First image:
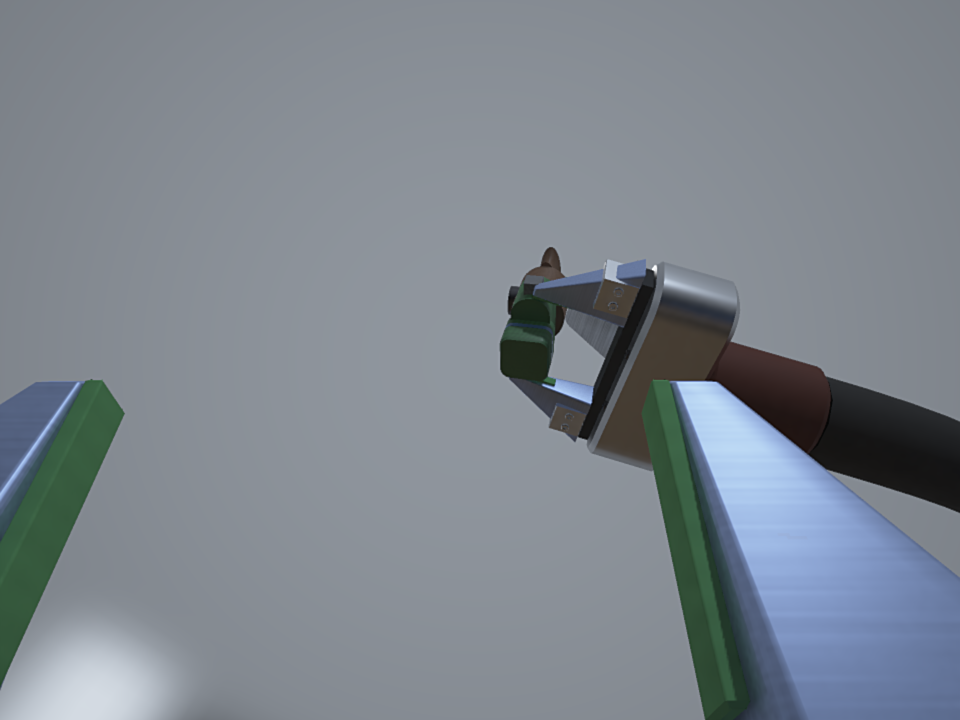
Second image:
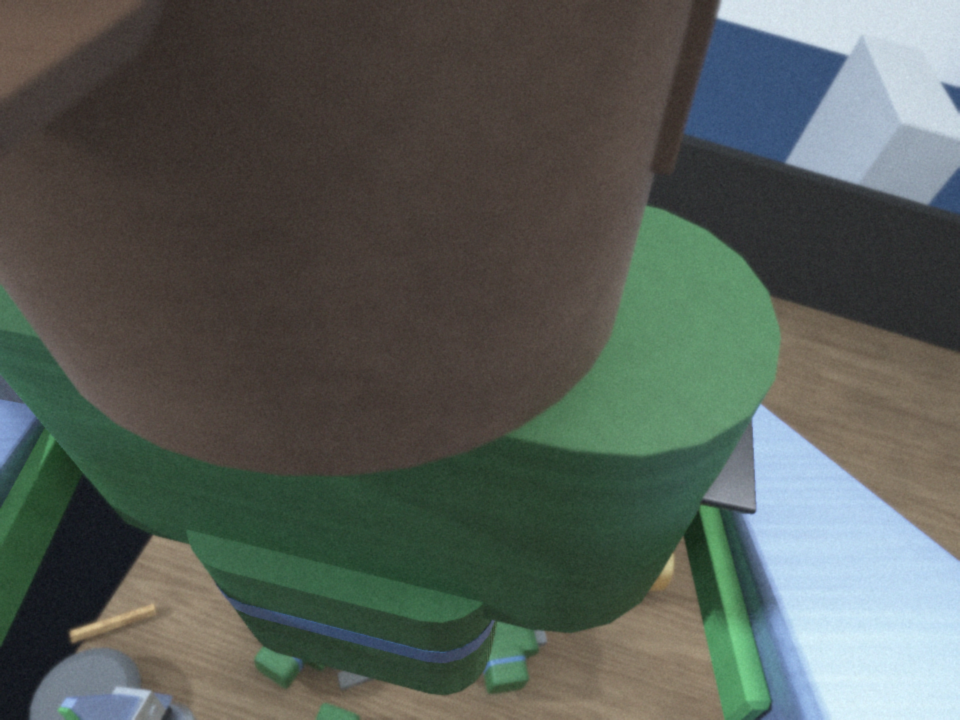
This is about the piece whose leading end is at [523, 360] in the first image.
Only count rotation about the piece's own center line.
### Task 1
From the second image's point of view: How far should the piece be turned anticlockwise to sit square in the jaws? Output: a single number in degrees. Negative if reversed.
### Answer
+13
